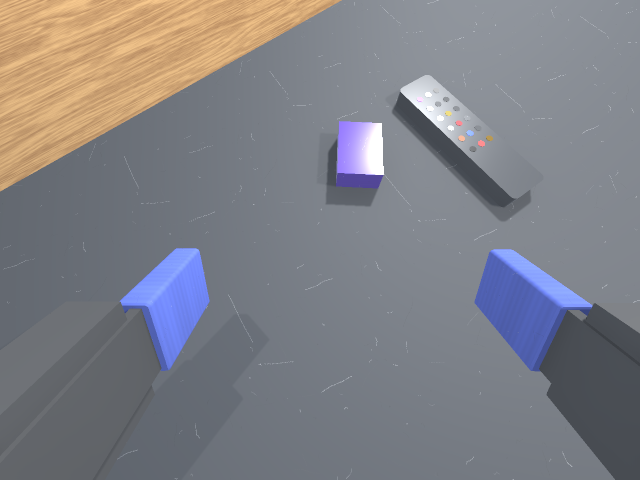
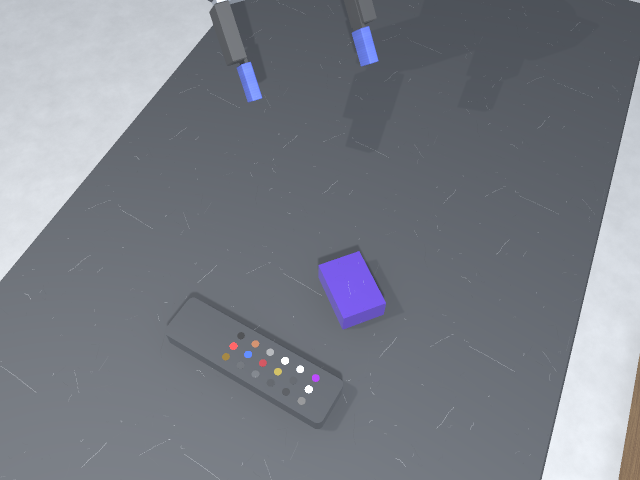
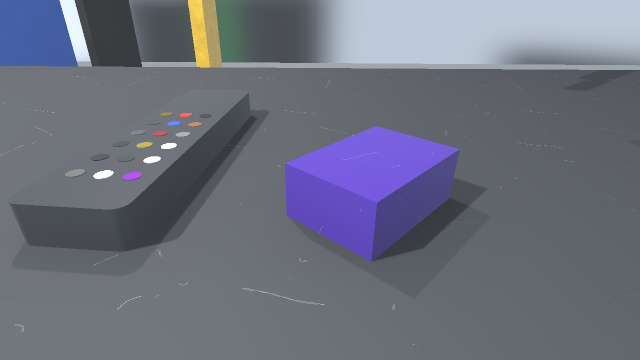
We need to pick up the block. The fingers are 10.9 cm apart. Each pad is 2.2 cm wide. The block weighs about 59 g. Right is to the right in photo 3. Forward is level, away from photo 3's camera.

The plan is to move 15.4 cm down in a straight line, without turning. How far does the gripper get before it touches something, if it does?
About 12.9 cm
